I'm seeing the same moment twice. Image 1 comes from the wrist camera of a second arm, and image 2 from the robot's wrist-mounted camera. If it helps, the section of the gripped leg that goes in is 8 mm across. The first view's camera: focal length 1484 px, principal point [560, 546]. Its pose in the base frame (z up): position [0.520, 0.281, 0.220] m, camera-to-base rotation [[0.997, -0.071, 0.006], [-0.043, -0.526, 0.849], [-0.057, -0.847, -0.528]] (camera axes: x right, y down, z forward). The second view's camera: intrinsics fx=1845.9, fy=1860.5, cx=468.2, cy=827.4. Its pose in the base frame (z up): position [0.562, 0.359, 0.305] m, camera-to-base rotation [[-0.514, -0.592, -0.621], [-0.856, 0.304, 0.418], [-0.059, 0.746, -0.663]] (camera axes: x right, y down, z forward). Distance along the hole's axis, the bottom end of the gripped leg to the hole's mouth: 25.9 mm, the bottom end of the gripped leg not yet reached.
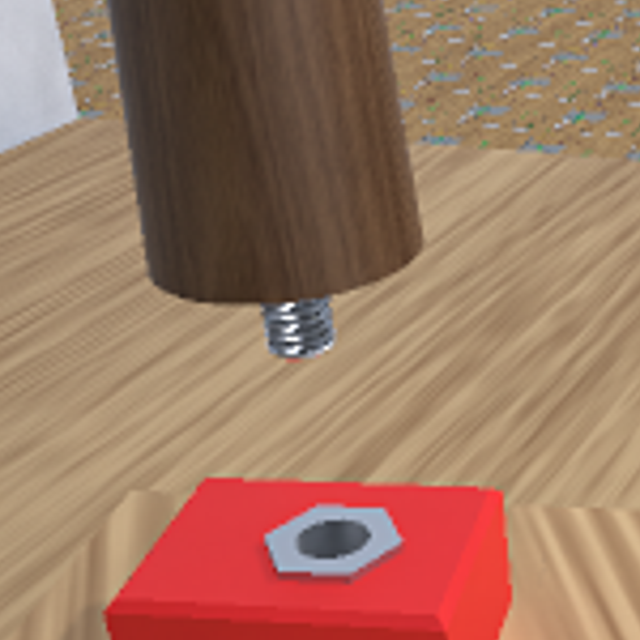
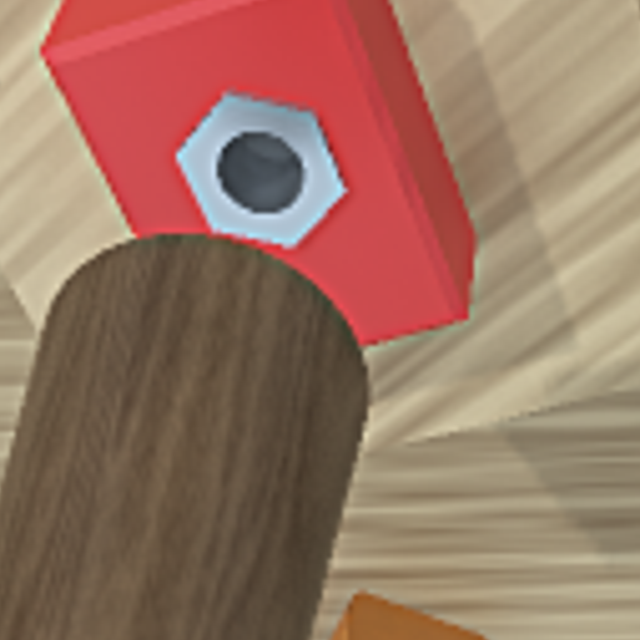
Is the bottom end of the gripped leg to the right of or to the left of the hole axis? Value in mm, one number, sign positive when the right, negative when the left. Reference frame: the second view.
-0.1
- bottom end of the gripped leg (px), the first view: [302, 346]
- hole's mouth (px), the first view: [332, 538]
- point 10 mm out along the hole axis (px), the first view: [321, 468]
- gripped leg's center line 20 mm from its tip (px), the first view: [274, 175]
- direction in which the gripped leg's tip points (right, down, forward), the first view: [0.06, 0.85, 0.53]
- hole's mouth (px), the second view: [260, 173]
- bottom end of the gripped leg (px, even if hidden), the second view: [223, 312]
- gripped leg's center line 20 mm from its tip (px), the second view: [190, 440]
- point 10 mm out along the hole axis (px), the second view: [247, 224]
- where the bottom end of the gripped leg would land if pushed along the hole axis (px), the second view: [259, 173]
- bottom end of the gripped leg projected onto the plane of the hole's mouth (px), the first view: [333, 538]
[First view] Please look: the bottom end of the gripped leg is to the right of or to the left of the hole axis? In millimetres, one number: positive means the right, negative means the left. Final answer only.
0.1
